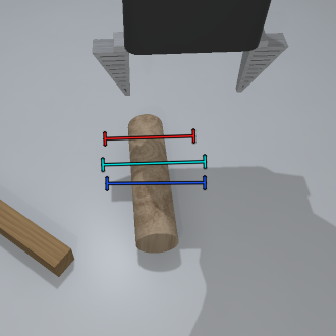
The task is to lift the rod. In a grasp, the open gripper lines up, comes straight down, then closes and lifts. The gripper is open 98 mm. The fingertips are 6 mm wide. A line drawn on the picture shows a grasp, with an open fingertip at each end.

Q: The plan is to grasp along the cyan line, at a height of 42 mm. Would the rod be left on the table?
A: Yes
